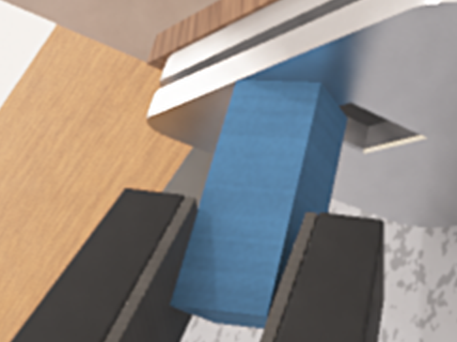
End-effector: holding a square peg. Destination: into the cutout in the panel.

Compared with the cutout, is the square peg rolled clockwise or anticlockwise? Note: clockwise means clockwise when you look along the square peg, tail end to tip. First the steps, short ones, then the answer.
Across its tip, its midline runs from (254, 98) to (334, 101)
Matched to the cutout, that would run from (269, 108) to (319, 90)
So it's rolled about 34° clockwise
=> Clockwise

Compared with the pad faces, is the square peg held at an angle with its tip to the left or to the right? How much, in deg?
0°

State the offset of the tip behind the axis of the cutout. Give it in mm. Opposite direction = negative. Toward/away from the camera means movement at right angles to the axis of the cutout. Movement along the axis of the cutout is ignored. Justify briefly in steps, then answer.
Tip at (294, 99), cutout at (358, 129)
Gap along the axis ≈ 0.1 mm
Pushed straight in, it lands at (294, 99)
Its miss has a component of 17.7 px toward the viewer
Scale that way ≈ 2.11 px/mm
Offset = 17.7 / 2.11 = 8.4 mm
=> -8.4

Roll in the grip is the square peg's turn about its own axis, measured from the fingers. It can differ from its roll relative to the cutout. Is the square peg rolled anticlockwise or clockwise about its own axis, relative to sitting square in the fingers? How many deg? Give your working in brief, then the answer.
Across its tip, its midline runs from (254, 98) to (334, 101)
Square in the fingers, that would run from (251, 95) to (336, 104)
So it's rolled about 9° anticlockwise
=> Anticlockwise, 9°
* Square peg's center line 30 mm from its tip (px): (244, 296)
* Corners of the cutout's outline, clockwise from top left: (293, 121), (351, 103), (423, 137), (363, 151)
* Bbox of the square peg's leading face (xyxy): [236, 79, 347, 118]
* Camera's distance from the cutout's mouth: 13.6 cm
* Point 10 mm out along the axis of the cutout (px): (346, 186)
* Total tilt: 0°
